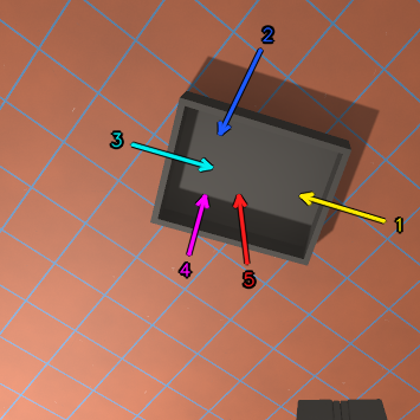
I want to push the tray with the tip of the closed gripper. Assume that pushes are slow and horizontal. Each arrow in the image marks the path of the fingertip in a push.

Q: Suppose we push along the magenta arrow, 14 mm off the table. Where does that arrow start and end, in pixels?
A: From [189, 254] to [204, 196]

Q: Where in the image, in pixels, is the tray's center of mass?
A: [249, 179]

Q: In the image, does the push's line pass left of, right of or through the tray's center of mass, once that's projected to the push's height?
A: Left of it

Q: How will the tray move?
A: It slides, and turns clockwise by about 15° (seen from above).
